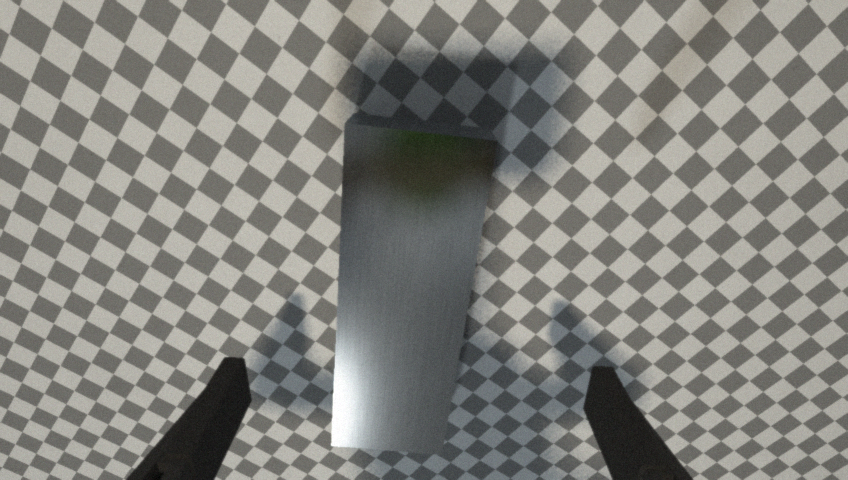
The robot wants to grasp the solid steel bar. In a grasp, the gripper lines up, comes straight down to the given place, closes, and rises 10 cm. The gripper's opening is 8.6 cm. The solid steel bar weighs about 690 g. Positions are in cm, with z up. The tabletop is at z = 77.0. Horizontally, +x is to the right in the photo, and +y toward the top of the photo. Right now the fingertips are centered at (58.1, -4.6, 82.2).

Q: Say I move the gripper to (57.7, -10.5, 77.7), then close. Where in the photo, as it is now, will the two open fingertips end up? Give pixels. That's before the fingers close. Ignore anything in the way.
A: (300, 419) and (517, 424)

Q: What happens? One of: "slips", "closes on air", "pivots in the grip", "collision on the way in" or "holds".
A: pivots in the grip
